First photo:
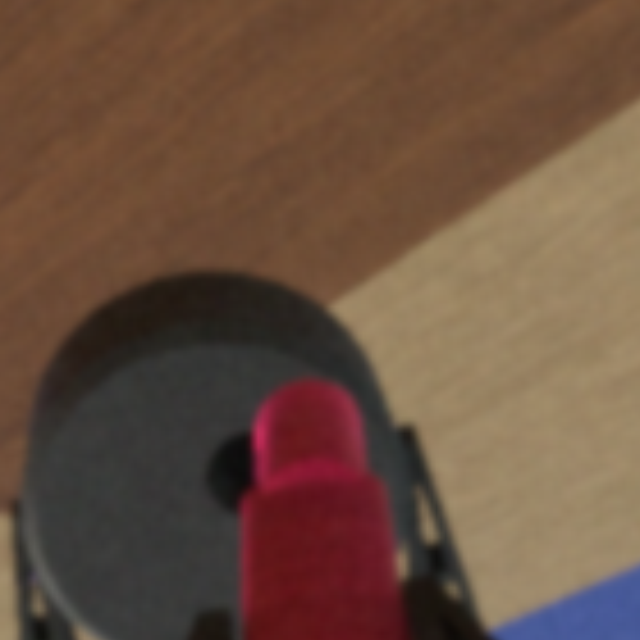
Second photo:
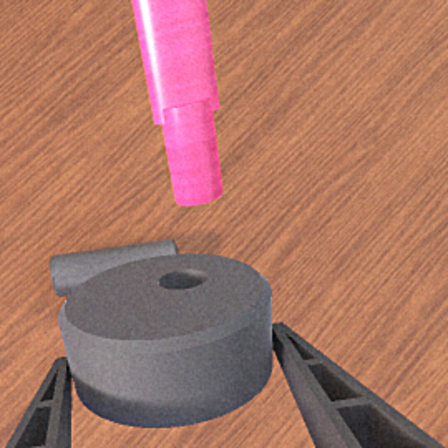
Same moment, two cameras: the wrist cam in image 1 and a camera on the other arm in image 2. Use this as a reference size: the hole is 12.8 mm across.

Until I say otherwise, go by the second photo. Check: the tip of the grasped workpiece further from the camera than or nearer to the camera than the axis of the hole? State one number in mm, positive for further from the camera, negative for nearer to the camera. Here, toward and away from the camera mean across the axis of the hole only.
+13

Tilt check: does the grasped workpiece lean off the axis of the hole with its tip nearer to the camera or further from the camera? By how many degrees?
0°

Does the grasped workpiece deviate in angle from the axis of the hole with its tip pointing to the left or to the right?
Right

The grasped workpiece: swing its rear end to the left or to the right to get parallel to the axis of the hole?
Right

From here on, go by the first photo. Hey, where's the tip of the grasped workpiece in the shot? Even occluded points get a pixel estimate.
(308, 426)

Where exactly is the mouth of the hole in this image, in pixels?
(254, 475)

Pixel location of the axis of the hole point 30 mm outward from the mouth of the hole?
(272, 584)

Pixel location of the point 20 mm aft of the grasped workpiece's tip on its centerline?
(314, 501)

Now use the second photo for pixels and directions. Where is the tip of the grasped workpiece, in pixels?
(199, 197)

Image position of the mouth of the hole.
(182, 279)

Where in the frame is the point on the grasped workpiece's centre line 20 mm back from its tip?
(186, 113)

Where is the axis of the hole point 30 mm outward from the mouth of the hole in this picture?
(169, 154)

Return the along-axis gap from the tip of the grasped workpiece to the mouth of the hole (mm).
16

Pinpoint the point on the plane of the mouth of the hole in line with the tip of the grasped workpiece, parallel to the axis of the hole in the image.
(204, 257)

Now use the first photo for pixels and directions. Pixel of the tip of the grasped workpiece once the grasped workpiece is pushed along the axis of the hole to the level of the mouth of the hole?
(295, 376)

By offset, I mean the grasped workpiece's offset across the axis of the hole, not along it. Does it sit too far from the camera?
No.

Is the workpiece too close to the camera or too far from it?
Too close
